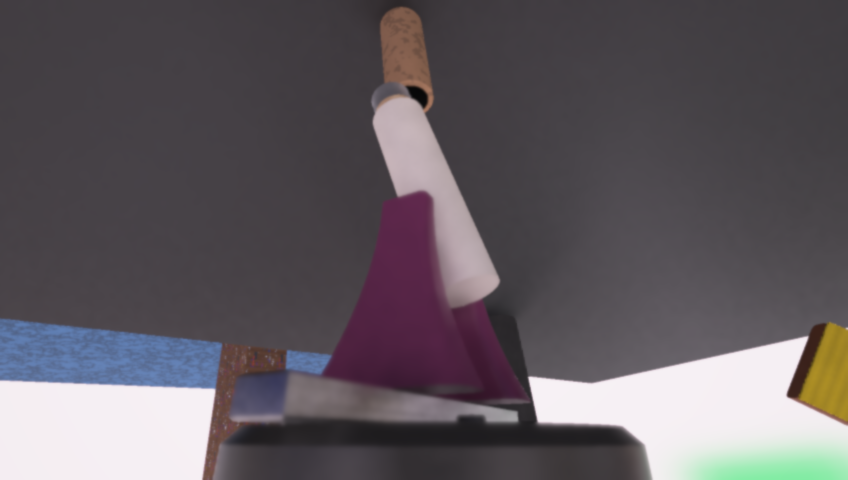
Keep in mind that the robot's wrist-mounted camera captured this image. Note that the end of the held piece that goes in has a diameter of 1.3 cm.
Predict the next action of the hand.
Swing the held piece's back end 12° left, pivoting on its tip. Shift the held piece 6.8 mm right and 3.4 mm away from the camera. Then slide it straight in.
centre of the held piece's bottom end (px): [389, 97]
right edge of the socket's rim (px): [428, 98]
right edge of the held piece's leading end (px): [407, 93]
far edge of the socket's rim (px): [410, 114]
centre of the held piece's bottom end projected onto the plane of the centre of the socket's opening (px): [389, 94]
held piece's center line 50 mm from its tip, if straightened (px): [400, 222]
